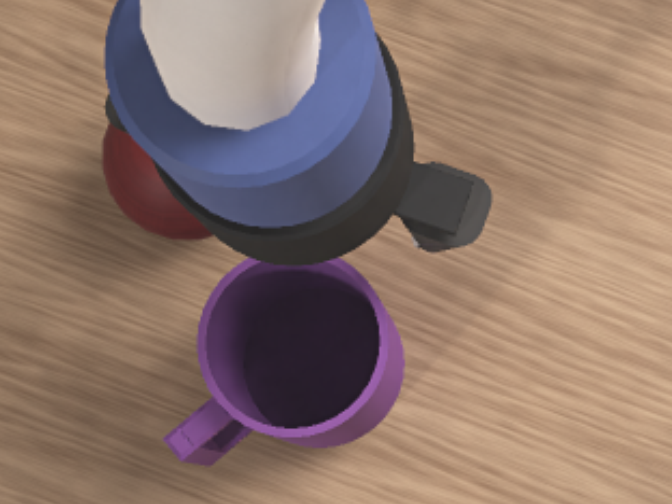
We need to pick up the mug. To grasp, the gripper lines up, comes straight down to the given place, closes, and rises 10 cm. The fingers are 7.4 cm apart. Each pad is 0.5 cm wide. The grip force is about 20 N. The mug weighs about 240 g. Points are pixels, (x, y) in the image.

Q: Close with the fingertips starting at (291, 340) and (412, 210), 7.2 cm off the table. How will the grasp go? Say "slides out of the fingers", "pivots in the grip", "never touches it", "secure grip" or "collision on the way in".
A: secure grip
